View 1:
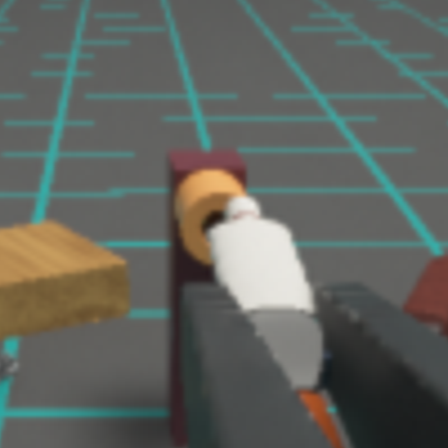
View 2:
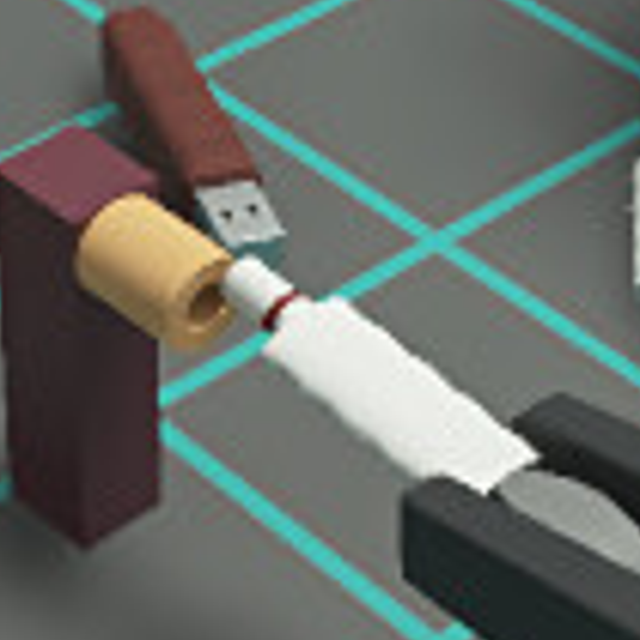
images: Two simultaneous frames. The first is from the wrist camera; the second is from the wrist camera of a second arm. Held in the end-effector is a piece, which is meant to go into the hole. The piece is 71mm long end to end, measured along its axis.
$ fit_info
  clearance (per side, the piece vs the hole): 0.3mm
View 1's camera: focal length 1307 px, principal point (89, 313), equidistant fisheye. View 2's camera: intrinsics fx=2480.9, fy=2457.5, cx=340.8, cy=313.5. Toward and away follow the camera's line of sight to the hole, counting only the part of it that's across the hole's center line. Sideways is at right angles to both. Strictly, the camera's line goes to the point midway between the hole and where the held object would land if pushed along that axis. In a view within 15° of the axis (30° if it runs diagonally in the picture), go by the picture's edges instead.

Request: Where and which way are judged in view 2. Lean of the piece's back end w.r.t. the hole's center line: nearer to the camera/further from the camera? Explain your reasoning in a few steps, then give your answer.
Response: Leading end at (238, 277)
30 mm back along its center line: (448, 446)
If it were straight, that would be at (454, 422)
The difference has a component of 10.7 px further from the camera
At about 4.75 px/mm, that's 10.7 / 4.75 = 2.3 mm
Its back end leans asin(2.3 / 30) = 4° that way, so its leading end points nearer to the camera
=> further
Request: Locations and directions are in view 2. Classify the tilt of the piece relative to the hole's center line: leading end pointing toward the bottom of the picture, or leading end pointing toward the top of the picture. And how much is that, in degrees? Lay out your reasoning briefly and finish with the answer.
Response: Leading end at (238, 277)
30 mm back along its center line: (448, 446)
If it were straight, that would be at (454, 422)
The difference has a component of 23.4 px toward the bottom of the picture
At about 10.29 px/mm, that's 23.4 / 10.29 = 2.3 mm
Its back end leans asin(2.3 / 30) = 4° that way, so its leading end points toward the top of the picture
=> up, 4°
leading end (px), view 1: (241, 211)
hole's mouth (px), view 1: (219, 229)
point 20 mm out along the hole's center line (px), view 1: (235, 270)
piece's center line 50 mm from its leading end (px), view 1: (288, 374)
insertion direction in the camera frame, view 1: [-0.01, -0.34, 0.94]
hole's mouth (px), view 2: (207, 305)
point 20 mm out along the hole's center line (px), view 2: (346, 401)
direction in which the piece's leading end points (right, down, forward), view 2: [-0.70, -0.56, 0.45]
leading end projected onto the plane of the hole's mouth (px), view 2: (229, 270)
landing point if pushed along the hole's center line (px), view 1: (240, 209)
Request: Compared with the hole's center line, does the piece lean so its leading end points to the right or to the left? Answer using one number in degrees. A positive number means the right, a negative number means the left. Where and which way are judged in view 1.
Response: +3
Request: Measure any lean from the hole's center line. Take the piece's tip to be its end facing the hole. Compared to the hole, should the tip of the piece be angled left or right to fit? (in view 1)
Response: Left.
